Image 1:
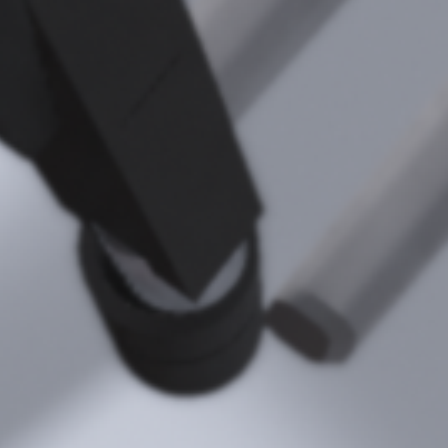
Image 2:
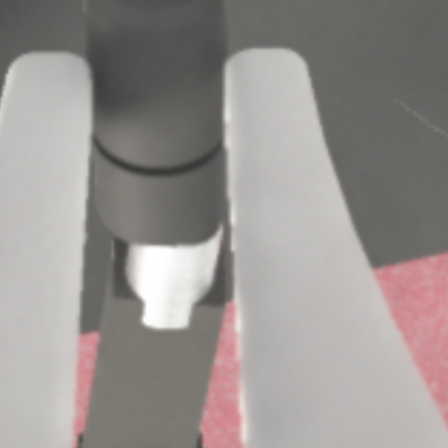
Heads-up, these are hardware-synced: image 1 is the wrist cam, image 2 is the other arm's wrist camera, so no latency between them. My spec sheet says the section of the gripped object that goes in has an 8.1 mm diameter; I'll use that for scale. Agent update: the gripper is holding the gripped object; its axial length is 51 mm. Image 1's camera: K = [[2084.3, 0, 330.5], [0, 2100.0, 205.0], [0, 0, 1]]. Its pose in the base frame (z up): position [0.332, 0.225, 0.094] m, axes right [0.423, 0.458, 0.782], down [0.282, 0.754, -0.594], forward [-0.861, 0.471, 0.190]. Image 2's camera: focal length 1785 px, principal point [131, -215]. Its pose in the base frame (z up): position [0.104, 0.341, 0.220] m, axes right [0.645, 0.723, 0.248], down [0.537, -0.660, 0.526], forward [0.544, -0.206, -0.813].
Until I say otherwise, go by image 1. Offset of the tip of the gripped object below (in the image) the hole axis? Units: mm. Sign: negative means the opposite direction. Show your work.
Tip at [184, 251], hole at [168, 245]
Gap along the axis ≈ 2.4 mm
Pushed straight in, it lands at [186, 259]
Its miss has a component of 14.7 px down in the image
Scale that way ≈ 15.19 px/mm
Offset = 14.7 / 15.19 = 1.0 mm
=> 1.0
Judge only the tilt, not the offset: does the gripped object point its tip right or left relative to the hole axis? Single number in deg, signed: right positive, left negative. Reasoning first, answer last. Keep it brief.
Tip at [184, 251]
30 mm back along its center line: [86, 64]
If it were straight, that would be at [153, 113]
The difference has a component of 69.4 px left
At about 20.14 px/mm, that's 69.4 / 20.14 = 3.4 mm
Its rear end leans asin(3.4 / 30) = 7° that way, so its tip points right
=> 7
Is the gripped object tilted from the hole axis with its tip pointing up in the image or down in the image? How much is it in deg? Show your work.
Tip at [184, 251]
30 mm back along its center line: [86, 64]
If it were straight, that would be at [153, 113]
The difference has a component of 50.8 px up in the image
At about 19.37 px/mm, that's 50.8 / 19.37 = 2.6 mm
Its rear end leans asin(2.6 / 30) = 5° that way, so its tip points down in the image
=> 5° down
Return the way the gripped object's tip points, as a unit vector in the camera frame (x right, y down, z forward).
[0.10, 0.33, 0.94]
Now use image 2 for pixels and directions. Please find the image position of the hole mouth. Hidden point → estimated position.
[162, 196]
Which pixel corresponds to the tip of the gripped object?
[179, 214]
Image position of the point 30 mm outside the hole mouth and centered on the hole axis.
[169, 405]
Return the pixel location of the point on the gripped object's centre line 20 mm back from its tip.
[153, 355]
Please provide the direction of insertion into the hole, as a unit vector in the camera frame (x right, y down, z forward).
[-0.03, -0.82, -0.57]
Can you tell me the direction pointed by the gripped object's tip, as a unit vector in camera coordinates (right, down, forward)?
[0.11, -0.82, -0.57]
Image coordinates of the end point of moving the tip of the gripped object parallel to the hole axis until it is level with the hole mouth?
[179, 195]
